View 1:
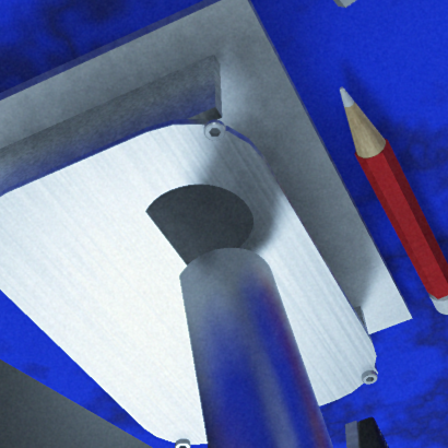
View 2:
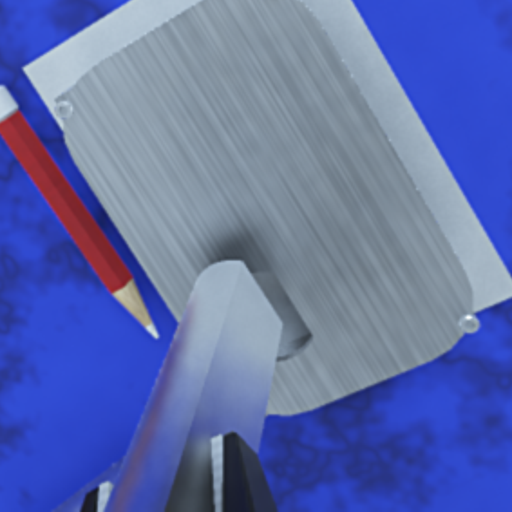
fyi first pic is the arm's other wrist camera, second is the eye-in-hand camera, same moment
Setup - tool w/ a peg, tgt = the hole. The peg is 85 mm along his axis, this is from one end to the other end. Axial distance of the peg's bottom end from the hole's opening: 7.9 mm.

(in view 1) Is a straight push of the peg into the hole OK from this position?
No. Swing the peg's rear end 8° left and 6° to the far side, pivoting on its tip. Shift the peg 0.54 cm left and 1.02 cm to the near side. Then push it straight in.
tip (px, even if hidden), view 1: (223, 285)
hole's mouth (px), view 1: (198, 228)
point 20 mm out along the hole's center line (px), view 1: (197, 295)
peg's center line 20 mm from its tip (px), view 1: (239, 350)
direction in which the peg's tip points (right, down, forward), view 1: [-0.25, -0.46, 0.85]
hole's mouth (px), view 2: (266, 317)
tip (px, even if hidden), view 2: (240, 298)
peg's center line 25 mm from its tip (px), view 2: (218, 373)
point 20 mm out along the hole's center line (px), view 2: (265, 368)
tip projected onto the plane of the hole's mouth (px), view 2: (242, 281)
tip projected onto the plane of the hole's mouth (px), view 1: (222, 259)
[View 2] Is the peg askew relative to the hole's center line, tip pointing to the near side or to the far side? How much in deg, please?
7° to the near side
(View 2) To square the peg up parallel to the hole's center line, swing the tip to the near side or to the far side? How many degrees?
7° to the far side
